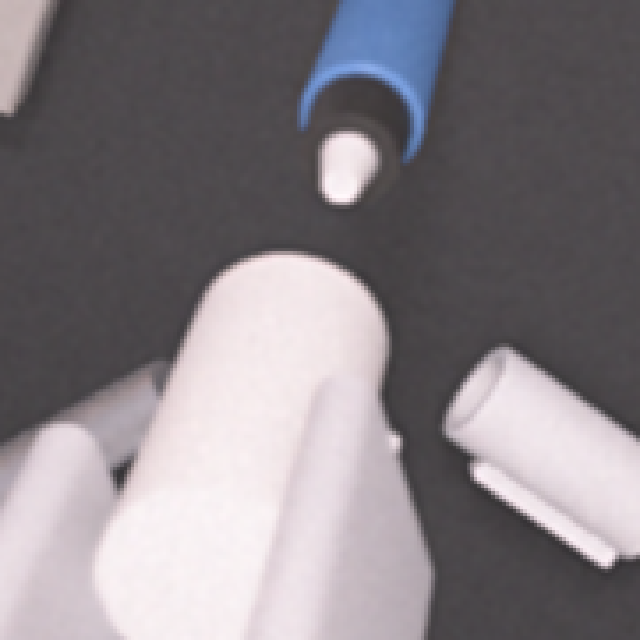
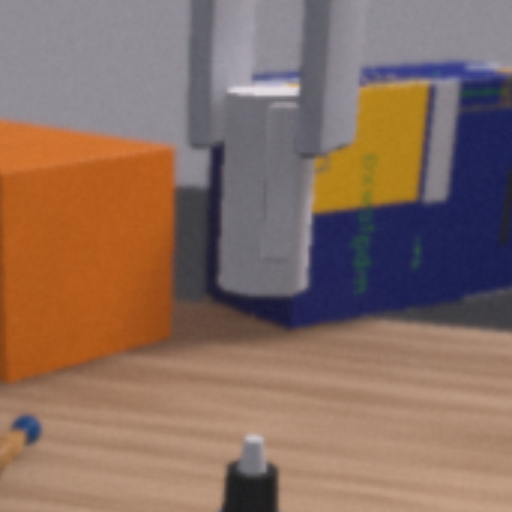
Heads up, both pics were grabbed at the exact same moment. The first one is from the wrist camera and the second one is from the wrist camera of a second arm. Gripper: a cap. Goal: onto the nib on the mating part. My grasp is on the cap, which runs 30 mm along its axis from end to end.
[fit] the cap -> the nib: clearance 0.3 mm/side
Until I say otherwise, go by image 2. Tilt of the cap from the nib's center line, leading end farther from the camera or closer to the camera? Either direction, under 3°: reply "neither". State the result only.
neither

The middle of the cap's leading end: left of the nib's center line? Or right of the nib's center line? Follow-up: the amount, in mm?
0.0 mm
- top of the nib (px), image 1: [340, 186]
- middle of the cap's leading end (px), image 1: [292, 337]
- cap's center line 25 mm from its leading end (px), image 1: [229, 536]
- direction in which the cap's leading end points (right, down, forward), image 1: [0.00, -0.48, 0.88]
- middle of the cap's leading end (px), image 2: [262, 285]
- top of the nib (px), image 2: [253, 438]
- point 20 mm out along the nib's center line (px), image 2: [260, 324]
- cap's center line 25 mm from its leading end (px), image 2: [271, 124]
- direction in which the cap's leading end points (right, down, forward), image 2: [0.01, 0.91, 0.41]
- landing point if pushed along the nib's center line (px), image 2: [253, 438]
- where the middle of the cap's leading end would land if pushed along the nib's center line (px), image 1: [340, 186]
